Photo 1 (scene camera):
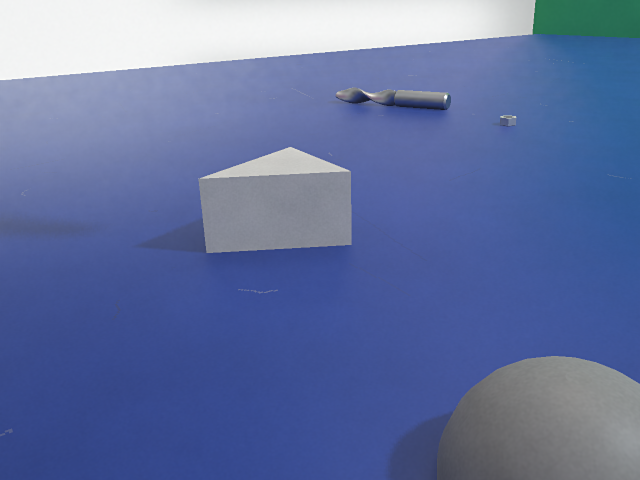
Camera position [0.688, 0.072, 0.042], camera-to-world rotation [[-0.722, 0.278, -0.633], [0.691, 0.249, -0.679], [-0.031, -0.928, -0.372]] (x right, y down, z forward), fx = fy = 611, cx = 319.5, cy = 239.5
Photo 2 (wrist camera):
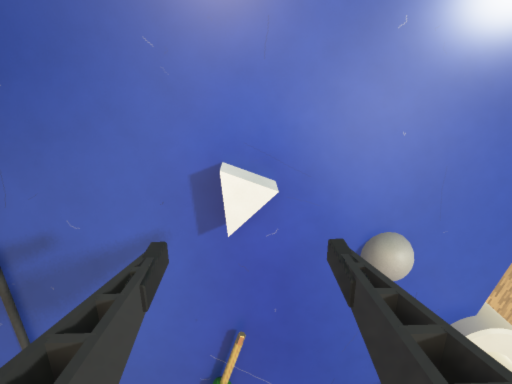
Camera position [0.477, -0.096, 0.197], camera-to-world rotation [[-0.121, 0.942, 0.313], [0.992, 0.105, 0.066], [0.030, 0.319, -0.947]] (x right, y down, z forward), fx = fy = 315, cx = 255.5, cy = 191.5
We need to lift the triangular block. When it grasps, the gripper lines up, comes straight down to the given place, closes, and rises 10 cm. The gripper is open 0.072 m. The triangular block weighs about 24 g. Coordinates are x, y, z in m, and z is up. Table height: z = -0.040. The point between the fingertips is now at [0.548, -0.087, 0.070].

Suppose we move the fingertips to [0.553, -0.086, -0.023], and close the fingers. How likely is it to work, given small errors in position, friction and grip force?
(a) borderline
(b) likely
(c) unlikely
b

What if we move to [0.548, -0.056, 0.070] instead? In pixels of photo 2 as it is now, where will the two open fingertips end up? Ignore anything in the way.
[237, 258] and [393, 255]

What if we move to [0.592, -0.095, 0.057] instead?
[157, 312] and [292, 309]
